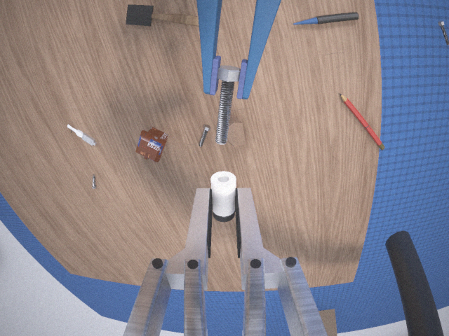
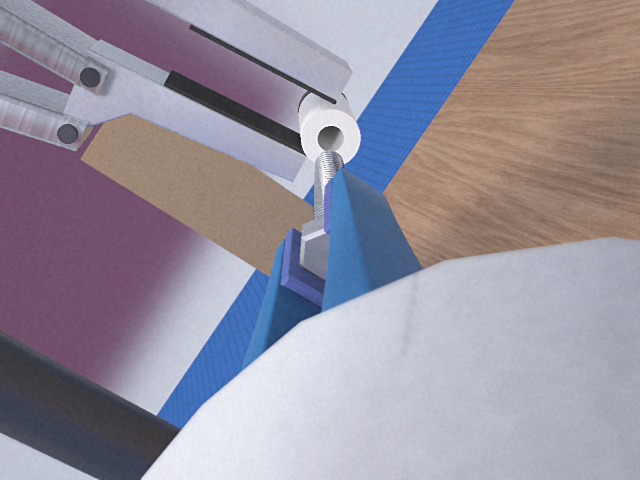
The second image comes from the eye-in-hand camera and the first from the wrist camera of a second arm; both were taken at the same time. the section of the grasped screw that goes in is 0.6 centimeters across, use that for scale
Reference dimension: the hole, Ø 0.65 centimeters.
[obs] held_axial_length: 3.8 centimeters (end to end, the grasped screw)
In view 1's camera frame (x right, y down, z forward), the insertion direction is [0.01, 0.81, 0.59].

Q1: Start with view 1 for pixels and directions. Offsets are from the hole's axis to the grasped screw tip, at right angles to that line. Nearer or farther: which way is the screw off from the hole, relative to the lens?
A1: Nearer
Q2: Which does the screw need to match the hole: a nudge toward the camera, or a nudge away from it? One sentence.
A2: It needs a nudge away from the camera.
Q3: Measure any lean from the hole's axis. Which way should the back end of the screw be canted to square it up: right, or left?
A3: It should be canted left.
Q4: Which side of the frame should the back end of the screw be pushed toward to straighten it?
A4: Left
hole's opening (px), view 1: (223, 178)
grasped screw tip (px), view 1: (221, 141)
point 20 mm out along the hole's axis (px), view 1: (223, 148)
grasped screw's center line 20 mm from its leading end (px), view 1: (225, 104)
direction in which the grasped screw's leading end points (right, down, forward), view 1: [-0.11, 0.80, 0.59]
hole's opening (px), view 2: (330, 139)
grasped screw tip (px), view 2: (329, 163)
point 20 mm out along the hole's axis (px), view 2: (337, 164)
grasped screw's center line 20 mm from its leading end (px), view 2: (329, 206)
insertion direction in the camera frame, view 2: [-0.06, -0.41, 0.91]
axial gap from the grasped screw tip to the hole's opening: 25.9 mm
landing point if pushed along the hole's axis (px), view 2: (322, 129)
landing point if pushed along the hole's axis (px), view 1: (221, 182)
